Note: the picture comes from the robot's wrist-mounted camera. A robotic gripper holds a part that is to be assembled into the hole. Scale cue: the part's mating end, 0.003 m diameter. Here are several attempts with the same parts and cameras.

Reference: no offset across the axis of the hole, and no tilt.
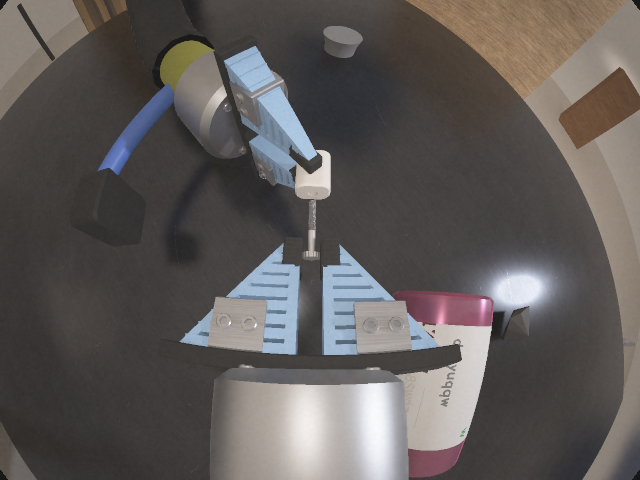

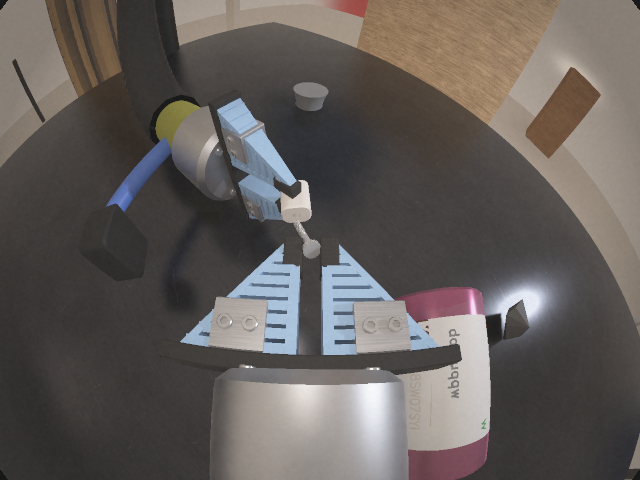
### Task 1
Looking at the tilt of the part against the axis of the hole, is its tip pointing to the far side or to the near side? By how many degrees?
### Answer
far side, 28 degrees
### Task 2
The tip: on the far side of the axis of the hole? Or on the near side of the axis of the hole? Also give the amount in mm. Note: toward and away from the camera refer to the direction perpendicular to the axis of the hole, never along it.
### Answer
near side, 6.3 mm
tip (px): [296, 223]
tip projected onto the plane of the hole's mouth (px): [295, 207]
